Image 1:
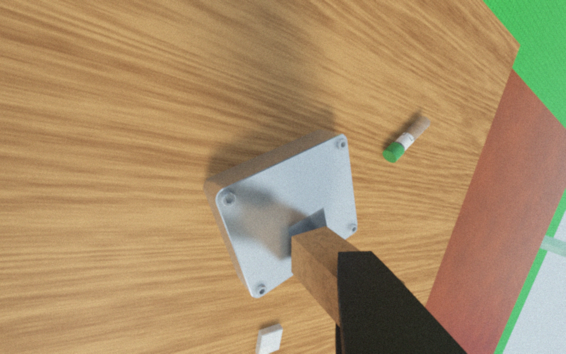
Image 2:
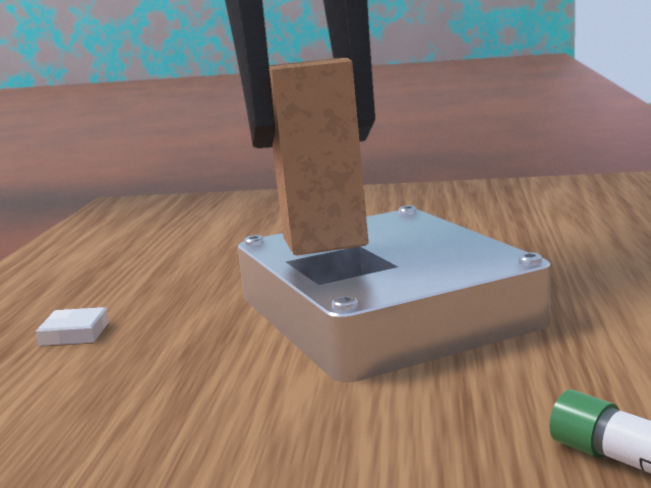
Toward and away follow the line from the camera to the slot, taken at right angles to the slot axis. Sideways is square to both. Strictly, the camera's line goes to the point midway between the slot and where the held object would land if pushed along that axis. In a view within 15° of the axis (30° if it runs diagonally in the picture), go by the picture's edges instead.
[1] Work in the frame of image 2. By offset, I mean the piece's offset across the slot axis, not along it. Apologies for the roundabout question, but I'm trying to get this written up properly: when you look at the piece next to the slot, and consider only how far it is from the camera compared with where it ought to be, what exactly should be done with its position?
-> Move it closer to the camera

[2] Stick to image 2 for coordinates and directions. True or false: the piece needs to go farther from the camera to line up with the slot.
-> False

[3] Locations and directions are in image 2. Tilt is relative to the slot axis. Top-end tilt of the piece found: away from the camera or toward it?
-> The top end is tilted 3° away from the camera.

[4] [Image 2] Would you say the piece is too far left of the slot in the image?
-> Yes

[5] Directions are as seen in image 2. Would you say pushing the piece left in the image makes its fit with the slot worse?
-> Yes

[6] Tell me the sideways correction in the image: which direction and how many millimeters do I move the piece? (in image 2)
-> Right, 4.2 mm
